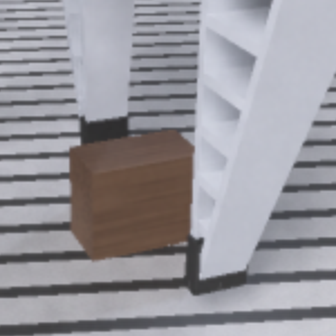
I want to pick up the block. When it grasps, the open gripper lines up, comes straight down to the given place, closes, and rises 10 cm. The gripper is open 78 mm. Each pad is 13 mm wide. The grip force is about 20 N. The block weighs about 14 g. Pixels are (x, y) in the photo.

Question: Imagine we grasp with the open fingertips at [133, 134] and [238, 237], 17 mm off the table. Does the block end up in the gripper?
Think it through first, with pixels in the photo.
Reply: Way in: clear.
The fingers overlap it by 14 mm from their tips.
Width at the pads: 20 mm
Once gripped, the pads press on it head-on.
Weight: about 14 g
Center of mass: [134, 194], 16 mm horizontally from the middle of where it's gripped
The pads can hold that.
Answer: Yes.
